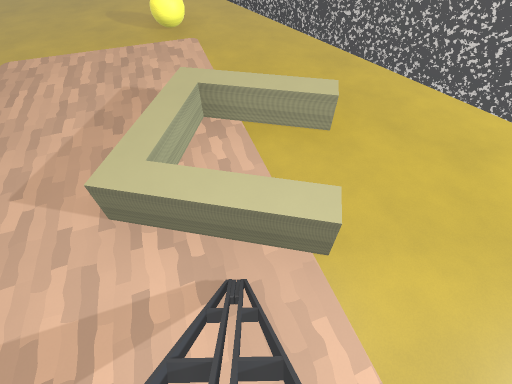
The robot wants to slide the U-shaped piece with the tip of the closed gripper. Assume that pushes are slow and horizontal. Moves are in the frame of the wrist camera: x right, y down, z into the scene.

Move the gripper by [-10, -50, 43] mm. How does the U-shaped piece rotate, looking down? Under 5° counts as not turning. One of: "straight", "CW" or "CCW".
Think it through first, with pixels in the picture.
The push goes from [236, 282] to [226, 189].
In the picture, it goes mostly up.
The center of mass is at [219, 138]. Projected to the push's height, it's at [220, 149].
The push's line passes through the center of mass.
Pushing up, through the center of mass, slides it with almost no turn.
Answer: straight

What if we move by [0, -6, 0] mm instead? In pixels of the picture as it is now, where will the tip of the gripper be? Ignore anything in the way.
[236, 271]

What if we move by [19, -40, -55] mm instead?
[281, 217]

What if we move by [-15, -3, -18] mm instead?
[201, 289]
